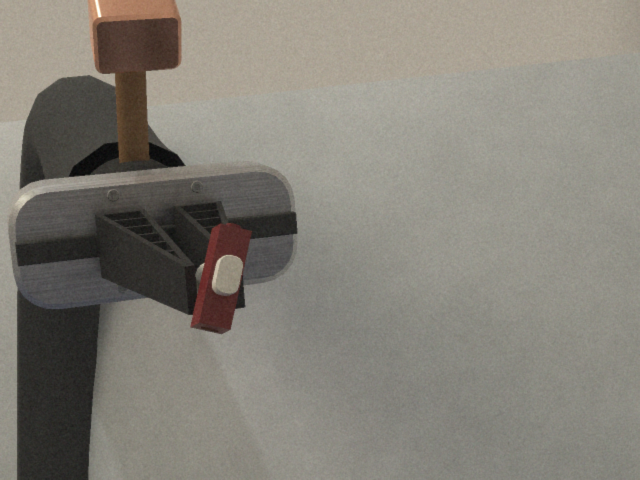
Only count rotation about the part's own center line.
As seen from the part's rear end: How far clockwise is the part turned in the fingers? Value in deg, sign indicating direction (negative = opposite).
-20
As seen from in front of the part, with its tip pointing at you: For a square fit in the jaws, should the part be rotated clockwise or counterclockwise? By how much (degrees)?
20° counterclockwise
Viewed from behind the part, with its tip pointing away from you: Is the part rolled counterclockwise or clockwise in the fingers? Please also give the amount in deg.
20° counterclockwise
